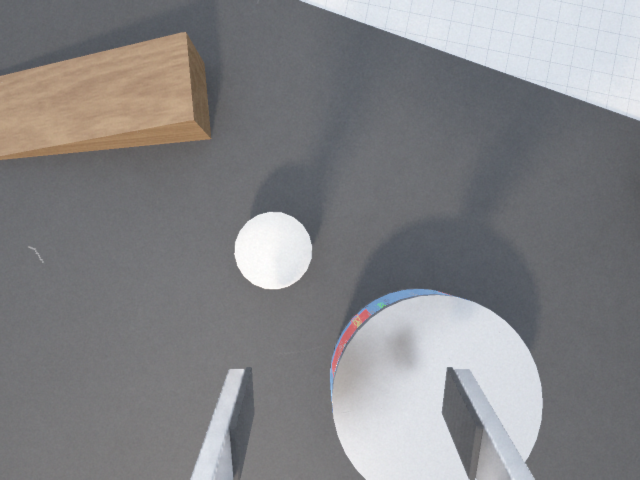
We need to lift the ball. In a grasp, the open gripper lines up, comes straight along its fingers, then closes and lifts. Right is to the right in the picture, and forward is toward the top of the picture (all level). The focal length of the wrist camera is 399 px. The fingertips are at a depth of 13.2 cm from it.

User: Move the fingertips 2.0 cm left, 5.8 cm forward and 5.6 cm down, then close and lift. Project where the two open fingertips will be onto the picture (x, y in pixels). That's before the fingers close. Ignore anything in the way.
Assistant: (232, 226) and (364, 227)

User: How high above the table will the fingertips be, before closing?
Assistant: 0.9 cm

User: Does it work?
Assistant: Yes
